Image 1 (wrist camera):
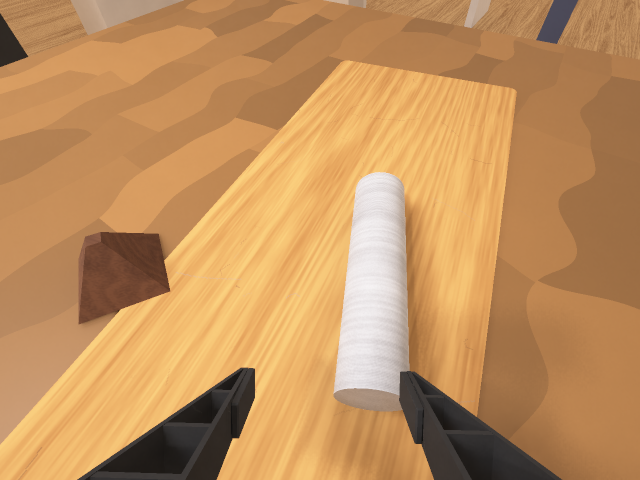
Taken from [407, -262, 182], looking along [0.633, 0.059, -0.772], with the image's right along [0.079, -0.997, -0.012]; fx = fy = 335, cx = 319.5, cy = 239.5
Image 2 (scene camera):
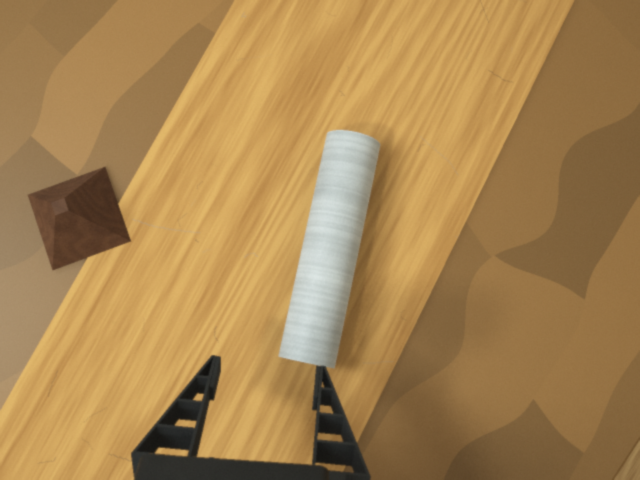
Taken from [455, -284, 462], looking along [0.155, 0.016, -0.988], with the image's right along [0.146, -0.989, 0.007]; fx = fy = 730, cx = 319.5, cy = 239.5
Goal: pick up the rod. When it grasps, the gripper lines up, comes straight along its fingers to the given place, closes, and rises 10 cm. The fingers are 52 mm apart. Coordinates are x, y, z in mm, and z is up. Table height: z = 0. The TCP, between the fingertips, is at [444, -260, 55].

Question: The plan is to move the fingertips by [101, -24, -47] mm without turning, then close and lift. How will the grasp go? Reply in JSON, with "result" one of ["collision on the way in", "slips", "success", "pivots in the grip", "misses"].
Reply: {"result": "success"}

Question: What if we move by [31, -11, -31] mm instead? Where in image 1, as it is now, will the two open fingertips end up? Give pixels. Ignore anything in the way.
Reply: [300, 337] and [407, 339]

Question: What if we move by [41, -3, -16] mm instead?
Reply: [283, 304] and [393, 306]

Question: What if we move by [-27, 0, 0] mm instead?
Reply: [238, 471] and [405, 477]

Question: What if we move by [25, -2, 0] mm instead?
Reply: [272, 318] and [399, 321]
